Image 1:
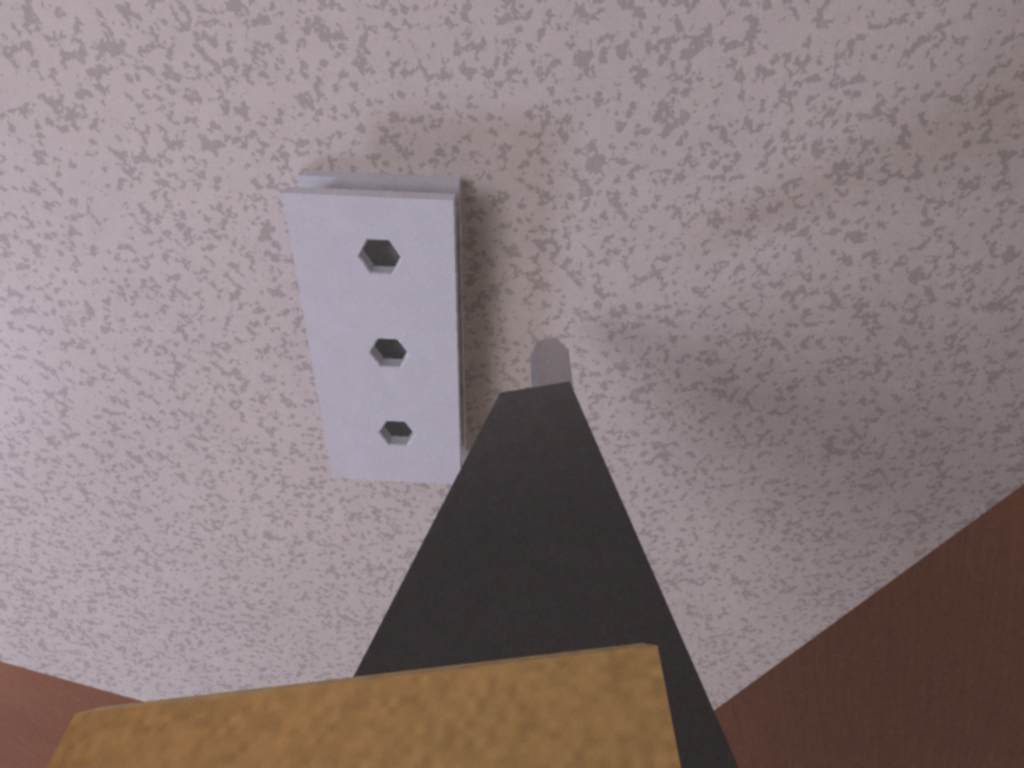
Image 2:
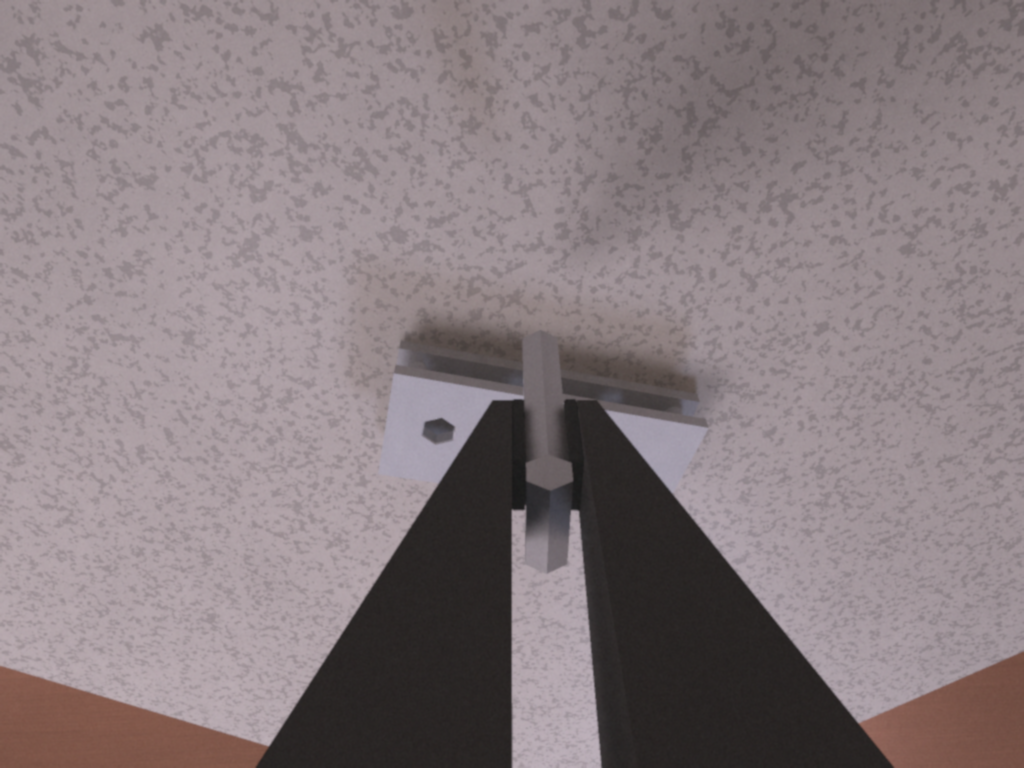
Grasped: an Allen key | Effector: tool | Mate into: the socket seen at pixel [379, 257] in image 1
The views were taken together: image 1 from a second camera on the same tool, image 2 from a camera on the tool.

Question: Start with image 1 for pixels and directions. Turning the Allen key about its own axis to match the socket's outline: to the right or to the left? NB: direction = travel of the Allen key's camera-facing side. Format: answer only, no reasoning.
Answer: right

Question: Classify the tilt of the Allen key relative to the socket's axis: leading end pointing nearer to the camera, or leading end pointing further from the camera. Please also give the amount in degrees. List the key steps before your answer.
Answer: If it were straight, the Allen key would be seen about 34° from end-on
It's seen about 33° from end-on
Its tail end leans 34 - 33 = 1° nearer to the camera, so its leading end points further from the camera
=> further, 1°

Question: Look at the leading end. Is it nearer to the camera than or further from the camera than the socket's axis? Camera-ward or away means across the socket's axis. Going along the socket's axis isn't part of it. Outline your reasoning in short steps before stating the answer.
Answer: Image 1: leading end at (549, 352), socket at (379, 257)
Image 2: leading end at (539, 345), socket at (438, 431)
Let g be the gap along the axis, d the offset away from image 1's camera, and s the offset to the right in image 1
s ≈ 40.2 mm
In image 1 it looks 2.5 mm out along the axis: 0.49 g + 0.84 d - 0.23 s = 2.5
In image 2 it looks -20.9 mm out along the axis: 0.68 g + 0.2 d - 0.71 s = -20.9
Solving: g = 8.6 mm, d = 9.0 mm
=> further

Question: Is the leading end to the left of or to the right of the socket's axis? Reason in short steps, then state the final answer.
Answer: Leading end at (549, 352), socket at (379, 257)
Gap along the axis ≈ 8.3 mm
Pushed straight in, it lands at (549, 331)
Its miss has a component of 181.3 px to the right
Scale that way ≈ 4.51 px/mm
Offset = 181.3 / 4.51 = 40.2 mm
=> right
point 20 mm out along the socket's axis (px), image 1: (358, 303)
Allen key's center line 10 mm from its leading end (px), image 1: (551, 378)
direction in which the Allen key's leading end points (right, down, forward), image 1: [0.00, -0.58, 0.81]
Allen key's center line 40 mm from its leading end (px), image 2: (547, 470)
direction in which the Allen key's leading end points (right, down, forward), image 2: [0.00, -0.58, 0.81]
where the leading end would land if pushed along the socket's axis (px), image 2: (538, 323)

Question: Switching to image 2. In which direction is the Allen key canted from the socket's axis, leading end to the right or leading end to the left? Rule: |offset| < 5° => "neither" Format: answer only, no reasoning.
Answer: neither

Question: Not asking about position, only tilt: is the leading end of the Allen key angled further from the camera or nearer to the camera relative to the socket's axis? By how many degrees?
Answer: further, 3°

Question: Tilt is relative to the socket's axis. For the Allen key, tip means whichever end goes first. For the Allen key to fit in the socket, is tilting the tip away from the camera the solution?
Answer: No
